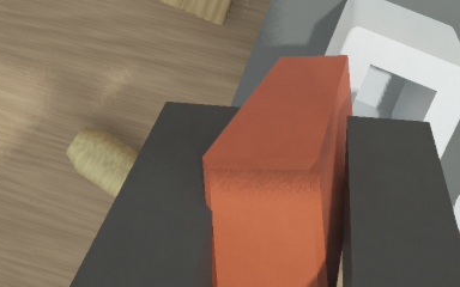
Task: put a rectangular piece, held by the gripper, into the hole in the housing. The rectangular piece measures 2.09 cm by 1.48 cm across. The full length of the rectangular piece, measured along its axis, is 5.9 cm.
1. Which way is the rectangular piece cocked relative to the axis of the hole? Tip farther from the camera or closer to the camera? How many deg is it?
Farther, 9 deg
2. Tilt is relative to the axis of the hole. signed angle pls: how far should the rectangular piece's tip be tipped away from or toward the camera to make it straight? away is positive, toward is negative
-9°
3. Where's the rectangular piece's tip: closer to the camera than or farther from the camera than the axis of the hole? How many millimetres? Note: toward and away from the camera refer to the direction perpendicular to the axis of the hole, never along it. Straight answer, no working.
Closer, 4.0 mm
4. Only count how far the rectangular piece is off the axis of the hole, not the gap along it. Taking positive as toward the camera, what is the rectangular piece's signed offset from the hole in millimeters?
+4.0 mm
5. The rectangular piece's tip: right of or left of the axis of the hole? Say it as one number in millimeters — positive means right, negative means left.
-14.5
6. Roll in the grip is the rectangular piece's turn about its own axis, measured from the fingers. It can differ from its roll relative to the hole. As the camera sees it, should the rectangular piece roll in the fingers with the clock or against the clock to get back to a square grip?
with the clock
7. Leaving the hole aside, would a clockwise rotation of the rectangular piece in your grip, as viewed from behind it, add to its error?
No
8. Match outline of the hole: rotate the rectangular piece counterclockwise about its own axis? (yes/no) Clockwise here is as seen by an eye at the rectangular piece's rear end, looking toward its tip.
No
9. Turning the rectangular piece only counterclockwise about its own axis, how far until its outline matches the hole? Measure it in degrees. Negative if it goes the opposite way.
-26
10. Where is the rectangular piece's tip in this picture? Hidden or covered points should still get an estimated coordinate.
(318, 102)
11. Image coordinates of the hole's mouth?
(384, 119)
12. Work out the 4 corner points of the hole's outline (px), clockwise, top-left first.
(370, 63), (437, 91), (399, 172), (334, 145)
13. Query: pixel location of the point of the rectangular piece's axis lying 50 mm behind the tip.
(277, 208)
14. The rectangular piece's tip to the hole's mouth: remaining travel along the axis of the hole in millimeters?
1.9 mm
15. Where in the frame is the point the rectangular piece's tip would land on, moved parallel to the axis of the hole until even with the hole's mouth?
(318, 98)
